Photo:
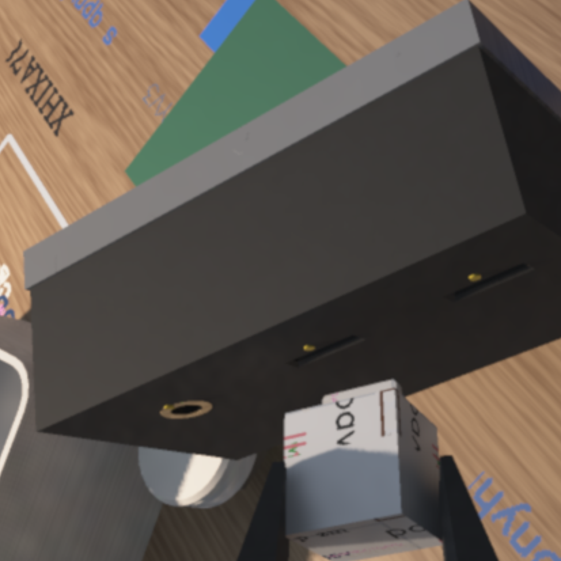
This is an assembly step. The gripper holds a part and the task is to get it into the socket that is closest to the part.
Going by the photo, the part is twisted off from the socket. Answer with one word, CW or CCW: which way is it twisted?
CW
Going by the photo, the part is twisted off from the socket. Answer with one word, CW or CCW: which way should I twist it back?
CCW
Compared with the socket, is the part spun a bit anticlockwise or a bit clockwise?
clockwise
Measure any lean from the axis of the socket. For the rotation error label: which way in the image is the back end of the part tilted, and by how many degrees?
Left, 8°
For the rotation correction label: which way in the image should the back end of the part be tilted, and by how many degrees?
Right, 8°
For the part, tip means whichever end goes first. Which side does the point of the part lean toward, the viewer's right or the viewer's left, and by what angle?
The viewer's right, 8°
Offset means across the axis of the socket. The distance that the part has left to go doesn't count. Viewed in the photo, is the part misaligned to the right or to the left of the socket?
Right
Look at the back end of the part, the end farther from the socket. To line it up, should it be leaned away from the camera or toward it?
Away
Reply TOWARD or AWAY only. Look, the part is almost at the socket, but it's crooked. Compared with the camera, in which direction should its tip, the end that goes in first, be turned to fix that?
TOWARD
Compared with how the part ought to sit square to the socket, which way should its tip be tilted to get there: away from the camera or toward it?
Toward it
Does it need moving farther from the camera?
Yes.
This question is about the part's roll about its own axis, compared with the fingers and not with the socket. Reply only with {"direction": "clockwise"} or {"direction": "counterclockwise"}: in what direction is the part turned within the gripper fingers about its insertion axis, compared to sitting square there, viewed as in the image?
{"direction": "counterclockwise"}
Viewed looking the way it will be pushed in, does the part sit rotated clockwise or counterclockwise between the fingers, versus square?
counterclockwise
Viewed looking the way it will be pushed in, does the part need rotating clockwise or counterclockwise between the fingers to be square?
clockwise
